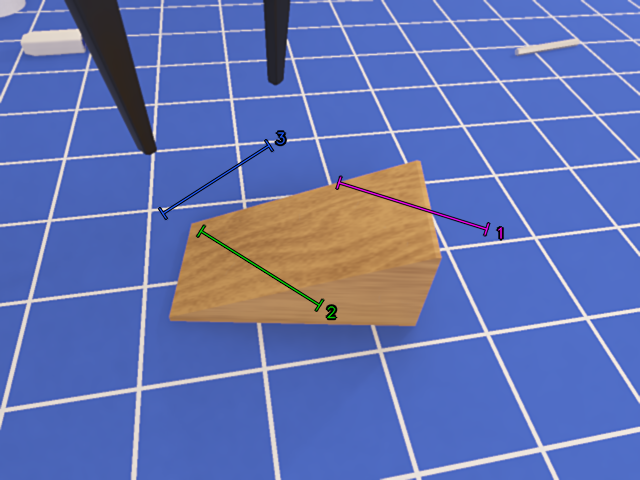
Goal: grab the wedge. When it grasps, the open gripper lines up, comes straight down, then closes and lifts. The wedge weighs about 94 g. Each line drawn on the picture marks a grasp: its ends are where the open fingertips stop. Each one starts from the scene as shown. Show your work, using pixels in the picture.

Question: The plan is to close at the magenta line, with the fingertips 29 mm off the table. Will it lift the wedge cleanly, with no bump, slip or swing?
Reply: Open fingertips: (338, 182) and (486, 229)
Way in: clear.
The fingers overlap it by 19 mm from their tips.
They meet a corner or a slope.
That's too steep for friction to hold.
Answer: No.

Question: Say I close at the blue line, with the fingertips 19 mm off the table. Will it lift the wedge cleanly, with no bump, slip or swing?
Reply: Open fingertips: (162, 213) and (269, 145)
Way in: clear.
Between the pads: nothing. They close 15 mm short of it.
Answer: No
